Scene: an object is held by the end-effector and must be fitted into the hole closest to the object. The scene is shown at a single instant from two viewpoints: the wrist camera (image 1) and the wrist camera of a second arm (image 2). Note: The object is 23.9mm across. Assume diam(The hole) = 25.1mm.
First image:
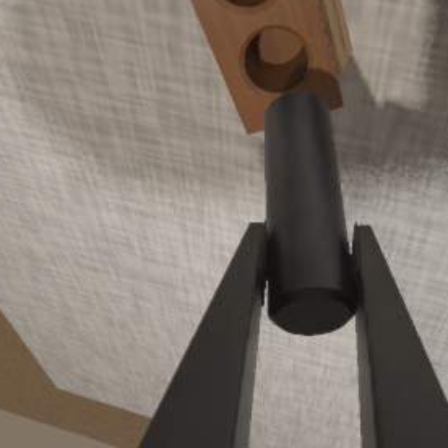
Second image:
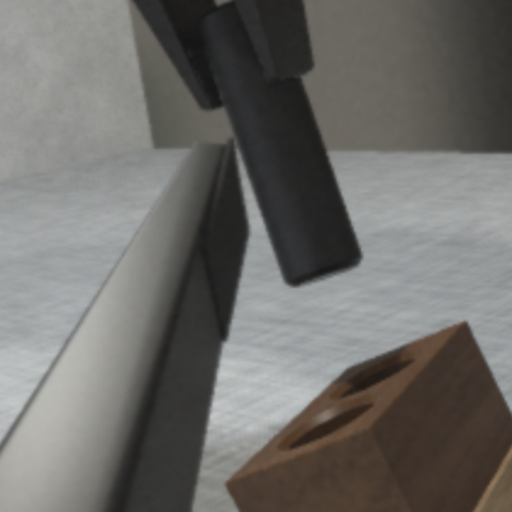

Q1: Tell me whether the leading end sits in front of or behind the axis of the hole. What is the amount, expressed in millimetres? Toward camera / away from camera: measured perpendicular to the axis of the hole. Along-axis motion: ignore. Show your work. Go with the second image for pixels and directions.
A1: The second image: leading end at (326, 276), hole at (375, 374)
The first image: leading end at (297, 116), hole at (276, 64)
Let g be the gap along the axis, d the offset away from the second image's camera, and s the offset to the right in the second image
s ≈ -0.1 mm
In the second image it looks 31.3 mm out along the axis: 0.98 g + 0.18 d = 31.3
In the first image it looks 7.1 mm across the axis (right is positive): 0.72 d - 0.7 s = 7.1
Solving: g = 30.1 mm, d = 9.8 mm
Answer: 9.8 mm behind
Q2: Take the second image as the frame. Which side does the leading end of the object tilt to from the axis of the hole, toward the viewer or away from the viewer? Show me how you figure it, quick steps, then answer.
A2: If it were straight, the object would be seen about 85° from end-on
It's seen about 93° from end-on
Its tail end leans 93 - 85 = 8° away from the viewer, so its leading end points toward the viewer
Answer: Toward
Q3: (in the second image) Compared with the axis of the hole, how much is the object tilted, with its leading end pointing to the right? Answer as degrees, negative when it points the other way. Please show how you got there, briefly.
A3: Leading end at (326, 276)
50 mm back along its center line: (270, 113)
If it were straight, that would be at (247, 118)
The difference has a component of 23.3 px to the right
At about 3.53 px/mm, that's 23.3 / 3.53 = 6.6 mm
Its tail end leans asin(6.6 / 50) = 8° that way, so its leading end points to the left
Answer: -8
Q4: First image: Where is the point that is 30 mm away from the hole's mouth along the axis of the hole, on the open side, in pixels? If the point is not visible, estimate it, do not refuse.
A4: (277, 98)
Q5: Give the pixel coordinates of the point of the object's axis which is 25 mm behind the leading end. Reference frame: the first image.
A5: (301, 166)
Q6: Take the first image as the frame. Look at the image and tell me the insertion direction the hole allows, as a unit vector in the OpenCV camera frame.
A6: [-0.07, -0.69, 0.72]
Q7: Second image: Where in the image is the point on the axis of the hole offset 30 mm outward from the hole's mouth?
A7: (328, 279)
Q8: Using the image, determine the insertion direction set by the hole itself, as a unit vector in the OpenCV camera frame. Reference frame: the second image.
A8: [0.43, 0.89, 0.13]
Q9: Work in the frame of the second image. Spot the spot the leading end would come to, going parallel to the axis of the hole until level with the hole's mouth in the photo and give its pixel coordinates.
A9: (372, 368)
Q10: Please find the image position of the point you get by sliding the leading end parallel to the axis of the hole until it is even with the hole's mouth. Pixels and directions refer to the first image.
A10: (294, 81)
